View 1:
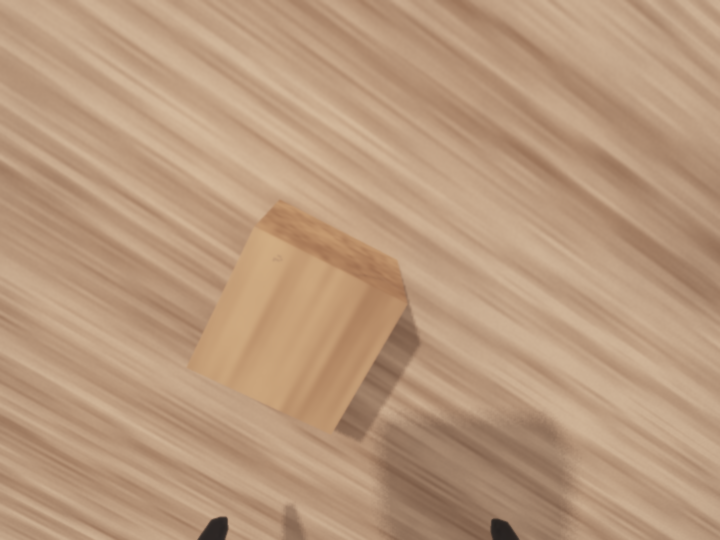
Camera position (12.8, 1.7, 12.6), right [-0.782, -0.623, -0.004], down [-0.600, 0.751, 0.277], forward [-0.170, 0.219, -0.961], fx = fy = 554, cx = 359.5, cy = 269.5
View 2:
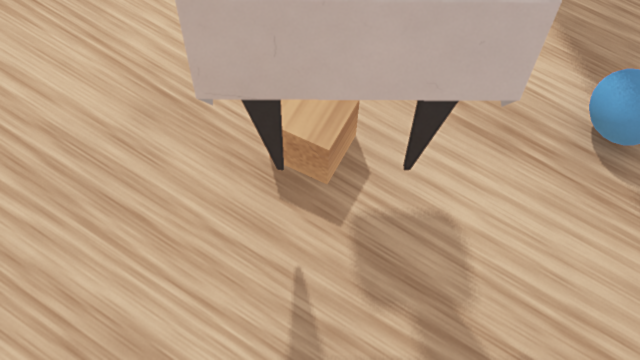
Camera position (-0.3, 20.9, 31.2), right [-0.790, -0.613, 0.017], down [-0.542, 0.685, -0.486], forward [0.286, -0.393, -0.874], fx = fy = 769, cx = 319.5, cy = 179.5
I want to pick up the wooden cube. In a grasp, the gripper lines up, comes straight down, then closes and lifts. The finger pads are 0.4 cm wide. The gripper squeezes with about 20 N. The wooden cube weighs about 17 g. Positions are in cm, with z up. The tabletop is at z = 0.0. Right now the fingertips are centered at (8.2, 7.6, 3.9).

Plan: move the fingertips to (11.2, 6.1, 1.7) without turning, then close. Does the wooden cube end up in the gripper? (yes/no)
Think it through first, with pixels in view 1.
Open fingertips: (175, 326) and (408, 328)
Their height above the table: 1.7 cm
Way in: clear.
The fingers overlap it by 1.3 cm from their tips.
Width at the pads: 3.5 cm
Once gripped, the pads press on it about 25° from head-on.
Weight: about 17 g
Center of mass: (303, 308), 0.4 cm horizontally from the middle of where it's gripped
The pads can hold that.
Answer: yes

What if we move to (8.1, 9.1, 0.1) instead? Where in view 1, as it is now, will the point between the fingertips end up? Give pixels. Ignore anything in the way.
(328, 458)
